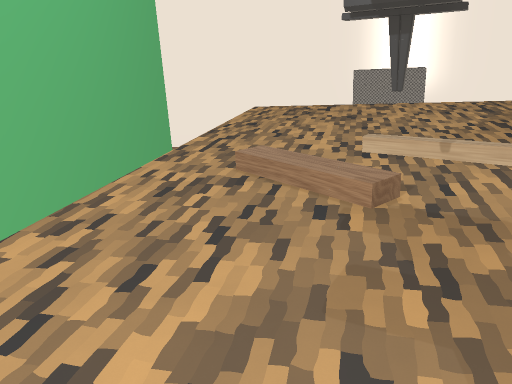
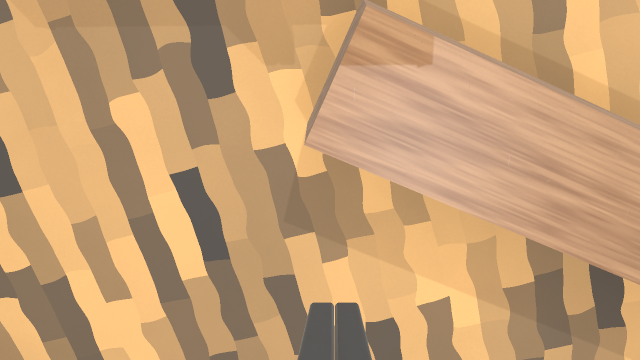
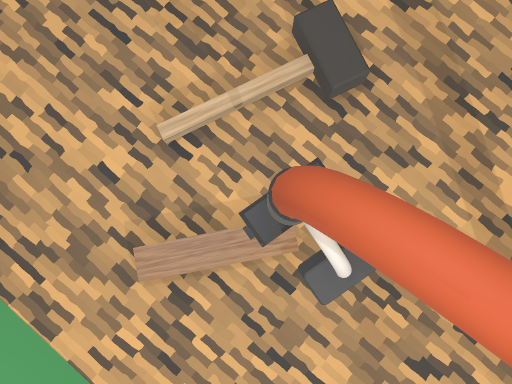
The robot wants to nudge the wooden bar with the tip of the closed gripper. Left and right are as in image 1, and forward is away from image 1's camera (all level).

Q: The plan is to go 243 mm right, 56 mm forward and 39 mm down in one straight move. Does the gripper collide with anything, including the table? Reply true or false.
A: false
